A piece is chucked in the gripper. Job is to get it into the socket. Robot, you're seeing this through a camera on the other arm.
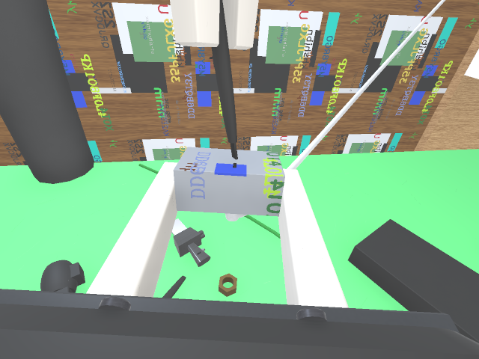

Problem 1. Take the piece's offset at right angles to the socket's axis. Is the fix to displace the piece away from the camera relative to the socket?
No

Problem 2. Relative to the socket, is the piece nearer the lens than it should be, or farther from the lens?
Farther

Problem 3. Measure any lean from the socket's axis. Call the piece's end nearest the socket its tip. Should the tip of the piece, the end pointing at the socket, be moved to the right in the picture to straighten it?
No
